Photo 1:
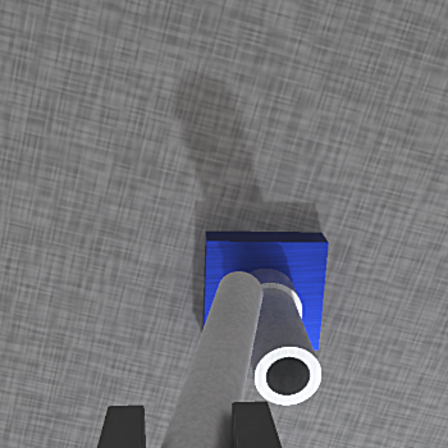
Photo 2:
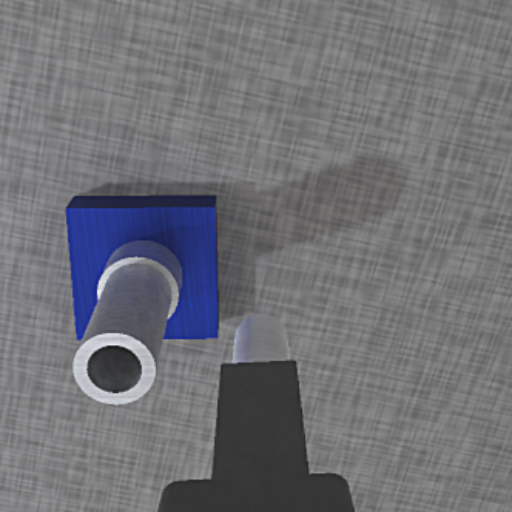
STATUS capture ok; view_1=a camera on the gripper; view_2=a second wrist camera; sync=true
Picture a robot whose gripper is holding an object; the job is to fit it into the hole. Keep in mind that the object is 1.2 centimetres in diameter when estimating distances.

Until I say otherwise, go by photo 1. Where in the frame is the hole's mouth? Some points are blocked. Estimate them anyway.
(288, 376)
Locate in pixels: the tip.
(240, 292)
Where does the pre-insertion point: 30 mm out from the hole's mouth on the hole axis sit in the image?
(308, 445)
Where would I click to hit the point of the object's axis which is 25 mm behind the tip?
(226, 343)
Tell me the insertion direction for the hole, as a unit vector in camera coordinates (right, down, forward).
[-0.02, -0.28, 0.96]
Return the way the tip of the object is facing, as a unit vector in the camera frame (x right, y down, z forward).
[0.20, -0.28, 0.94]
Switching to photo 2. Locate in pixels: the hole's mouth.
(114, 369)
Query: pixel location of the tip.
(261, 339)
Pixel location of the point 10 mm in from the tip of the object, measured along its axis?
(261, 355)
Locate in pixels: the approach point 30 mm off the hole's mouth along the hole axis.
(88, 451)
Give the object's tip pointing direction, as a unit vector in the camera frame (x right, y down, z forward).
[-0.01, -0.06, 1.00]
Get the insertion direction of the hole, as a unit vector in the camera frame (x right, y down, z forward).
[-0.02, -0.28, 0.96]
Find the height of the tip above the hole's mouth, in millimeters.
16.5
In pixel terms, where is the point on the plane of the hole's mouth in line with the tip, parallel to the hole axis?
(260, 303)
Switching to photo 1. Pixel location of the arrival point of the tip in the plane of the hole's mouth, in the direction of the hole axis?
(234, 266)
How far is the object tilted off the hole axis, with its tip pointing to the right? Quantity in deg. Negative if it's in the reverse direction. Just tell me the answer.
13
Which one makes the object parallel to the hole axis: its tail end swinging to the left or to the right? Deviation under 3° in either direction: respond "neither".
right
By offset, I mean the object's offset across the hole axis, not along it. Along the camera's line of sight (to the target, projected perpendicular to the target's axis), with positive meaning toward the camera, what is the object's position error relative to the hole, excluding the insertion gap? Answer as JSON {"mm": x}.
{"mm": 40.7}
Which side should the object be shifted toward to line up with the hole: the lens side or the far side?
the far side
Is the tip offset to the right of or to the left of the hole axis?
left
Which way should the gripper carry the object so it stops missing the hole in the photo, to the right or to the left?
It should carry it to the right.
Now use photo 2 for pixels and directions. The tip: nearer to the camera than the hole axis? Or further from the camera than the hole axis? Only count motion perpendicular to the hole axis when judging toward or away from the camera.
nearer
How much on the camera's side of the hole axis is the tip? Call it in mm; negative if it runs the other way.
24.2
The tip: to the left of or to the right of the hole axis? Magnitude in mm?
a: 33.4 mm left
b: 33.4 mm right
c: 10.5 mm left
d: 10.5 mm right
b
